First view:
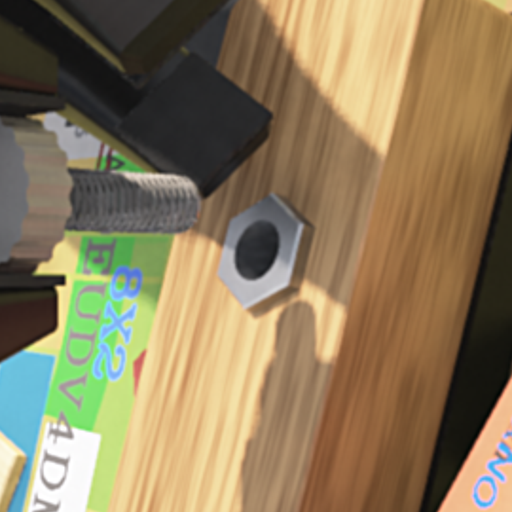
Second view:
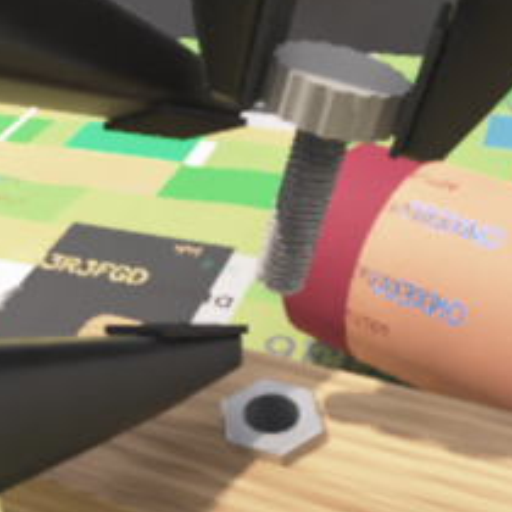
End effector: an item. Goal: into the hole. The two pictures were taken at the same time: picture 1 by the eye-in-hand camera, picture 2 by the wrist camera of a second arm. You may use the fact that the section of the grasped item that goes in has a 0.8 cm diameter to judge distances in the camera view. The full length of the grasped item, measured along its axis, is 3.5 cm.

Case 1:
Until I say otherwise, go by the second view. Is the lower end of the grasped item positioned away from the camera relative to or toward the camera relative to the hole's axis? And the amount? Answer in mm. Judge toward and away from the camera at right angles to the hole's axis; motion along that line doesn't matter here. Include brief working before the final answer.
The second view: tip at [277, 281], hole at [271, 413]
The first view: tip at [180, 205], hole at [256, 250]
Let g be the gap along the axis, d the offset away from the second view's camera, and s the offset to the right in the second view
s ≈ 1.3 mm
In the second view it looks 20.3 mm out along the axis: 0.71 g + 0.7 d = 20.3
In the first view it looks 11.6 mm out along the axis: 0.75 g - 0.57 d - 0.33 s = 11.6
Solving: g = 21.5 mm, d = 7.2 mm
Answer: 7.2 mm away
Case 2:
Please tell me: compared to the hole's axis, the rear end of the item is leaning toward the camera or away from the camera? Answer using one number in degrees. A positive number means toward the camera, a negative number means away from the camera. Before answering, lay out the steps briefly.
If it were straight, the item would be seen about 54° from end-on
It's seen about 59° from end-on
Its rear end leans 59 - 54 = 5° away from the camera, so its tip points toward the camera
Answer: -5
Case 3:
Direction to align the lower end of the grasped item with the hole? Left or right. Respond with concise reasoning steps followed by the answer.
Tip at [277, 281], hole at [271, 413]
Gap along the axis ≈ 21.5 mm
Pushed straight in, it lands at [278, 383]
Its miss has a component of 7.5 px right
Scale that way ≈ 5.99 px/mm
Offset = 7.5 / 5.99 = 1.3 mm
Answer: left
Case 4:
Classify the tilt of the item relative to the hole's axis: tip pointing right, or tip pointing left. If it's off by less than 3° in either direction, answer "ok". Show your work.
Tip at [277, 281]
30 mm back along its center line: [333, 99]
If it were straight, that would be at [276, 100]
The difference has a component of 57.4 px right
At about 7.47 px/mm, that's 57.4 / 7.47 = 7.7 mm
Its rear end leans asin(7.7 / 30) = 15° that way, so its tip points left
Answer: left
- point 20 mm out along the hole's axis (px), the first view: [154, 216]
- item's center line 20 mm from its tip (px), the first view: [69, 199]
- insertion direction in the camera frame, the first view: [0.84, 0.21, 0.50]
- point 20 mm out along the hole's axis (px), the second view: [270, 318]
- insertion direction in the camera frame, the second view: [0.07, 0.78, 0.62]
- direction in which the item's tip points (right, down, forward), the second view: [-0.20, 0.80, 0.57]
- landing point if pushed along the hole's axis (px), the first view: [292, 244]
